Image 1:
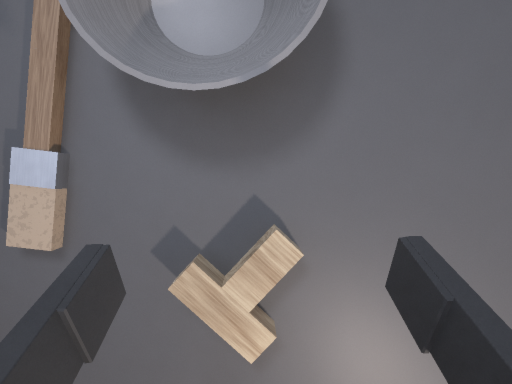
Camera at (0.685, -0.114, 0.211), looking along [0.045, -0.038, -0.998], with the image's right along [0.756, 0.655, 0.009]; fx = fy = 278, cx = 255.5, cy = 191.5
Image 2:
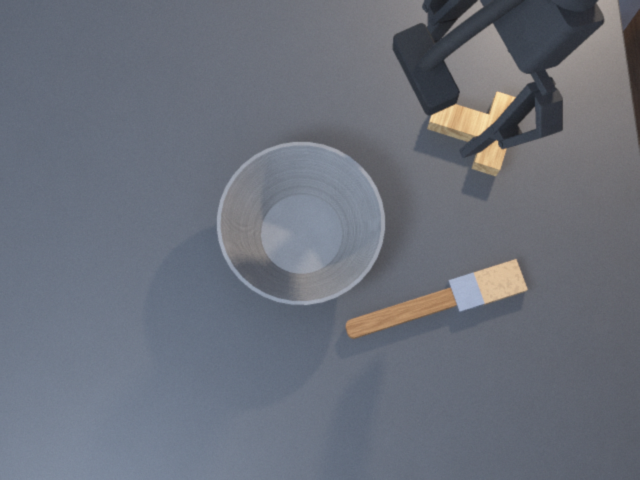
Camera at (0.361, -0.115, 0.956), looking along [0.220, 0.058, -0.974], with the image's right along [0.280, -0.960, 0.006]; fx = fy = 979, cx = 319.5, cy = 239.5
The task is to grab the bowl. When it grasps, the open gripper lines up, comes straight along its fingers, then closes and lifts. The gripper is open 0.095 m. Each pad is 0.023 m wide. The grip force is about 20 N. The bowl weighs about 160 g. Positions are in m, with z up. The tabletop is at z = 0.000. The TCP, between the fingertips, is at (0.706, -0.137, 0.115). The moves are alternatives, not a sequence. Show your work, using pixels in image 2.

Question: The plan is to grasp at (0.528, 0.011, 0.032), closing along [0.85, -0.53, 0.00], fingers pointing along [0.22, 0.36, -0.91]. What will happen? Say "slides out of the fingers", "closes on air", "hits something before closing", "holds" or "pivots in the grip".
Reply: Open fingertips: (199, 292) and (274, 228)
Their height above the table: 0.032 m
Way in: clear.
The fingers overlap it by 0.028 m from their tips.
Width at the pads: 0.021 m
Once gripped, the pads press on it about 20° from head-on.
Weight: about 160 g
Center of mass: (301, 229)
That's more twist than the pads can resist.
Answer: pivots in the grip

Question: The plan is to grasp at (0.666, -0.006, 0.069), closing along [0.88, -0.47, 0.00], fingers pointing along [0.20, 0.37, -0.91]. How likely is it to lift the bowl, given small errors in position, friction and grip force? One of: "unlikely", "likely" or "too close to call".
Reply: Open fingertips: (259, 155) and (329, 88)
Their height above the table: 0.069 m
Way in: clear.
Between the pads: nothing. They close 0.012 m short of it.
Answer: unlikely
